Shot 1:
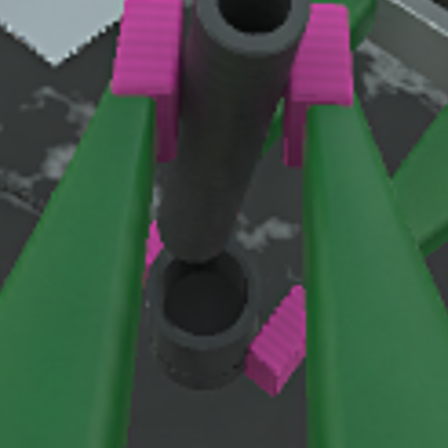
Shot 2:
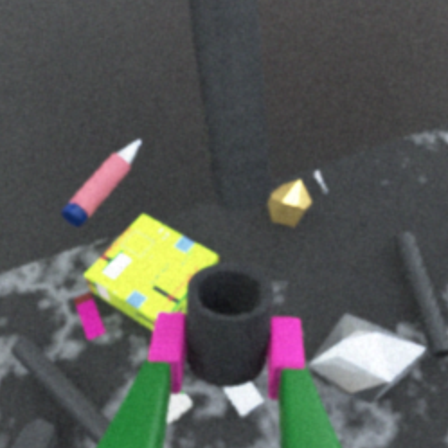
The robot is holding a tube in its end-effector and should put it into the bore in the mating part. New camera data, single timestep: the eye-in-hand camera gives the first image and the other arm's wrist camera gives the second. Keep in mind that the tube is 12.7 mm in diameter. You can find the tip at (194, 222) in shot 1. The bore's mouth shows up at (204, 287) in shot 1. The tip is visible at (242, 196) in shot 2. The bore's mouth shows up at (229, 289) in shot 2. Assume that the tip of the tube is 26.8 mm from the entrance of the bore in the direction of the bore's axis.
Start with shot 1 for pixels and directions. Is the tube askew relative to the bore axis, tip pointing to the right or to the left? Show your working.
Tip at (194, 222)
50 mm back along its center line: (224, 110)
If it were straight, that would be at (193, 67)
The difference has a component of 30.6 px to the right
At about 7.5 px/mm, that's 30.6 / 7.5 = 4.1 mm
Its tail end leans asin(4.1 / 50) = 5° that way, so its tip points to the left
=> Left

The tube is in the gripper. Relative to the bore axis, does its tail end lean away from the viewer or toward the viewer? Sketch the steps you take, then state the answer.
Tip at (194, 222)
50 mm back along its center line: (224, 110)
If it were straight, that would be at (193, 67)
The difference has a component of 41.5 px toward the viewer
At about 6.69 px/mm, that's 41.5 / 6.69 = 6.2 mm
Its tail end leans asin(6.2 / 50) = 7° that way, so its tip points away from the viewer
=> Toward
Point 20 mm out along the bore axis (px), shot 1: (204, 243)
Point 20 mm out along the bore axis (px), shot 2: (233, 222)
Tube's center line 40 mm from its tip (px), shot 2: (223, 7)
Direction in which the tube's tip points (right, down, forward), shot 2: [0.10, 0.86, 0.50]
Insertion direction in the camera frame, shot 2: [-0.04, 0.84, 0.54]
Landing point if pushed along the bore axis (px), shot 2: (237, 288)
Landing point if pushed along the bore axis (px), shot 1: (195, 283)
